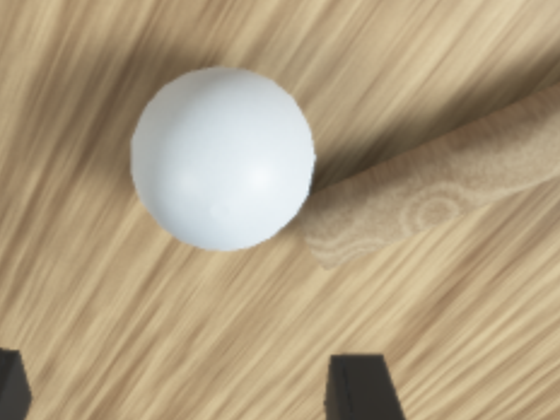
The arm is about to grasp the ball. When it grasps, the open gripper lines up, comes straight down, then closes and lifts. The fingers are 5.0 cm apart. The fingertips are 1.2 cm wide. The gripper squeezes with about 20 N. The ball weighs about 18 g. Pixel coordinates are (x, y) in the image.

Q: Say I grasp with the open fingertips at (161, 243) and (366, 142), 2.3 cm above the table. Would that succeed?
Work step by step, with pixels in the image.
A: Way in: clear.
The fingers overlap it by 1.5 cm from their tips.
Width at the pads: 3.5 cm
Once gripped, the pads press on it about 20° from head-on.
Weight: about 18 g
Center of mass: (222, 159), 1.0 cm horizontally from the middle of where it's gripped
The pads can hold that.
Answer: Yes.
